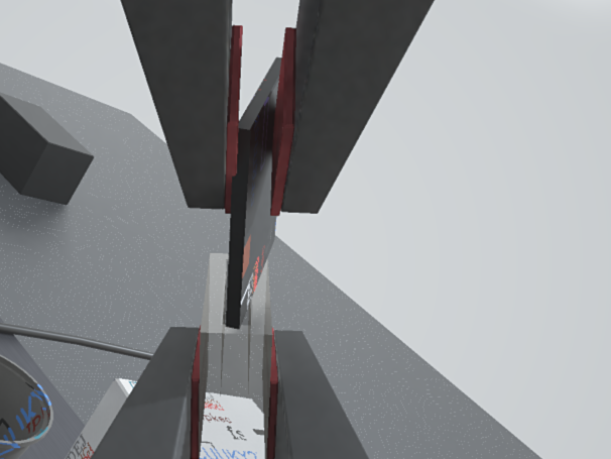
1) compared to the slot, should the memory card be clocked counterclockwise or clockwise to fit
counterclockwise
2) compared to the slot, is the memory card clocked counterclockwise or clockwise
clockwise
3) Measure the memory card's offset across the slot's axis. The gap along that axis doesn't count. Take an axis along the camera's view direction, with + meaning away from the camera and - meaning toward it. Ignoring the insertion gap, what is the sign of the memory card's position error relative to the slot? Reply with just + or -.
-
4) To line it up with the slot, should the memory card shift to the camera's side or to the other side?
the other side
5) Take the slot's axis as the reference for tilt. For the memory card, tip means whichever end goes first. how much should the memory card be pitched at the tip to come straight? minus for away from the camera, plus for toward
+15°
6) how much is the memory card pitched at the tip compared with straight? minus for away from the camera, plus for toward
-15°
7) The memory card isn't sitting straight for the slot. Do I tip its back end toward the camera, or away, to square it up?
Away
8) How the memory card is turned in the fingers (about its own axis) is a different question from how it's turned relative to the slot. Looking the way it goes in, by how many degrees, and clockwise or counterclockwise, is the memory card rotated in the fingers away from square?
It's rotated 13° clockwise away from square.
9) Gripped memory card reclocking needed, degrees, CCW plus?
+13°
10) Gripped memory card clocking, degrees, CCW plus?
-13°
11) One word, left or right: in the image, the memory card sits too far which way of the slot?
right
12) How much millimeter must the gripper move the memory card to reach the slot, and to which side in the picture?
2.2 mm to the left
